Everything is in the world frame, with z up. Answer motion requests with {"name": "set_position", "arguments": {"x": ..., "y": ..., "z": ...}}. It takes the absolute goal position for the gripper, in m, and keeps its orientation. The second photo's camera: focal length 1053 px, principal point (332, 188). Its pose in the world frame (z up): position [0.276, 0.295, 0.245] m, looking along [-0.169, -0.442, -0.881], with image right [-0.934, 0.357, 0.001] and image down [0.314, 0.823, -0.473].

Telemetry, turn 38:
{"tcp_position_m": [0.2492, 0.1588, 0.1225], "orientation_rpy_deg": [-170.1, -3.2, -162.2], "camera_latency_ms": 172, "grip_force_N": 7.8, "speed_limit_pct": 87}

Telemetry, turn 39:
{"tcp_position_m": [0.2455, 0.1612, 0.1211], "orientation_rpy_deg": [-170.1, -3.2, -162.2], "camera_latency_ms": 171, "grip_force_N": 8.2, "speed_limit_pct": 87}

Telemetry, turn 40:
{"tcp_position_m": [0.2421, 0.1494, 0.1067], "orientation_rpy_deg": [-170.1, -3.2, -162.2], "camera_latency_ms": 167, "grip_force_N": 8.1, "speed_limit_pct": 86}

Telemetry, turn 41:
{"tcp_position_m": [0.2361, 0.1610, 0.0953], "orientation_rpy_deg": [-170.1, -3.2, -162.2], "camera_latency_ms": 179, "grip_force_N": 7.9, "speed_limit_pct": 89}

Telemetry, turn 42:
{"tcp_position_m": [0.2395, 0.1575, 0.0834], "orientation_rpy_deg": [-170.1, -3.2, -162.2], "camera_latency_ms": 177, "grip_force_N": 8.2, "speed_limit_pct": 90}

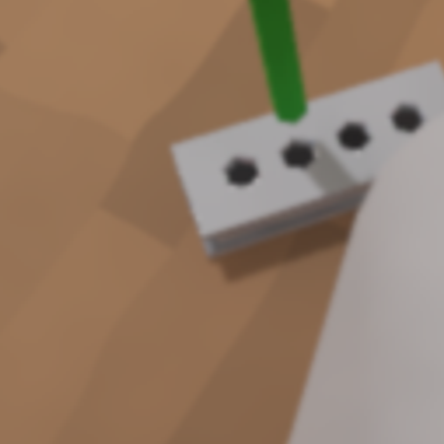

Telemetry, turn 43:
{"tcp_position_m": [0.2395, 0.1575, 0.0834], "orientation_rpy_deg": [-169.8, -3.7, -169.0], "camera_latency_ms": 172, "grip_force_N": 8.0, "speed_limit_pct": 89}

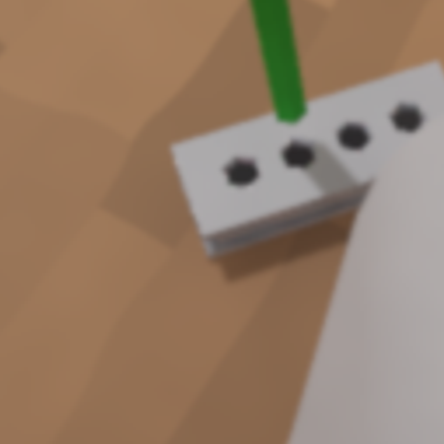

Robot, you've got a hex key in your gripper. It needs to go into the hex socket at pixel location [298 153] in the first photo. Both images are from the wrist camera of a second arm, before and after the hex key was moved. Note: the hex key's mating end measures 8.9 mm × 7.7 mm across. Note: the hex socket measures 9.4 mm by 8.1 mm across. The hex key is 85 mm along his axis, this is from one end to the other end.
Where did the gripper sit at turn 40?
[0.2421, 0.1494, 0.1067]

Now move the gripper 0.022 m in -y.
{"name": "set_position", "arguments": {"x": 0.2395, "y": 0.1355, "z": 0.0834}}
